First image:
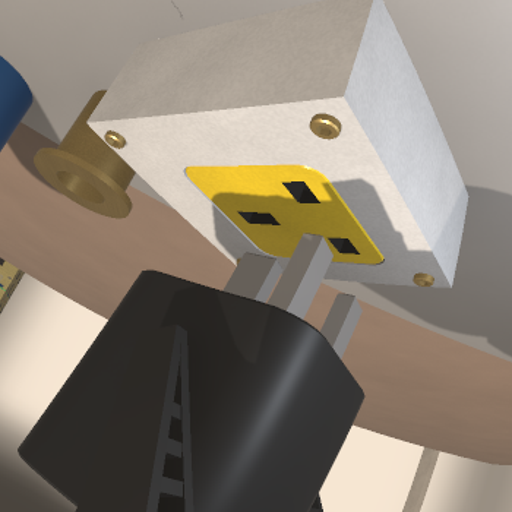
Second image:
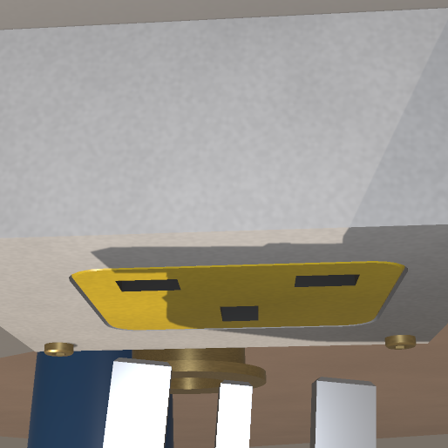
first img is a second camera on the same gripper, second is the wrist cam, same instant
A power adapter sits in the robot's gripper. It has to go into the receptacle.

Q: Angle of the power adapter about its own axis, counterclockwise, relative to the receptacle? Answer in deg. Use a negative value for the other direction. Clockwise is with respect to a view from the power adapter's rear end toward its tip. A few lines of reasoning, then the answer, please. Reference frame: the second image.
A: Across its tip, its midline runs from (122, 367) to (355, 389)
Matched to the receptacle, that would run from (123, 368) to (357, 388)
So it's rolled about 5° clockwise
Answer: -5
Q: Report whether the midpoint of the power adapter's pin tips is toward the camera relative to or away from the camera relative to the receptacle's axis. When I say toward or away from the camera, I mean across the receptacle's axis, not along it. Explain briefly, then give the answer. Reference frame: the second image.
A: The second image: tip at (238, 378), receptacle at (238, 301)
The first image: tip at (295, 265), receptacle at (286, 219)
Let g be the gap along the axis, d the offset away from the second image's camera, and s the offset to the right in the second image
s ≈ -0.4 mm
In the second image it looks 9.1 mm out along the axis: 0.97 g + 0.23 d = 9.1
In the first image it looks 5.1 mm across the axis (right is positive): -0.8 d + 0.6 s = 5.1
Solving: g = 11.0 mm, d = -6.7 mm
Answer: Toward
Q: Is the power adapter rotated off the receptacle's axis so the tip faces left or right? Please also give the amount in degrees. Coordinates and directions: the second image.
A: Right, 6°
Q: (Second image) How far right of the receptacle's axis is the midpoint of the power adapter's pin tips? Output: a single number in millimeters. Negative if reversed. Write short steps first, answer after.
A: Tip at (238, 378), receptacle at (238, 301)
Gap along the axis ≈ 10.9 mm
Pushed straight in, it lands at (235, 289)
Its miss has a component of 2.8 px left
Scale that way ≈ 7.65 px/mm
Offset = 2.8 / 7.65 = 0.4 mm
Answer: -0.4
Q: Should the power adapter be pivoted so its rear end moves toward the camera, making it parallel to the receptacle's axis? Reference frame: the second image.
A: Yes
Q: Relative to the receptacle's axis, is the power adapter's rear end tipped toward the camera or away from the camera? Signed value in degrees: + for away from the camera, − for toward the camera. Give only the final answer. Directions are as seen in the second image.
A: 3
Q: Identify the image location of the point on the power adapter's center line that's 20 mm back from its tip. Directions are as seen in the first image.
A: (250, 350)
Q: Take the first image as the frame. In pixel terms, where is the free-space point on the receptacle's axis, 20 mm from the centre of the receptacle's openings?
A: (253, 301)
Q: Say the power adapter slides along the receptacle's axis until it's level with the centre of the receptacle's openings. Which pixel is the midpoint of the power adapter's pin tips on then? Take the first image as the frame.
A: (311, 220)
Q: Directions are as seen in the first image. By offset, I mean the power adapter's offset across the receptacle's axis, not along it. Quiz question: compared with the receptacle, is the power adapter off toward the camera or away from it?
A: Toward it
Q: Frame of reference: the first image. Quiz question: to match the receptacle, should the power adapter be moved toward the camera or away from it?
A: Away from it
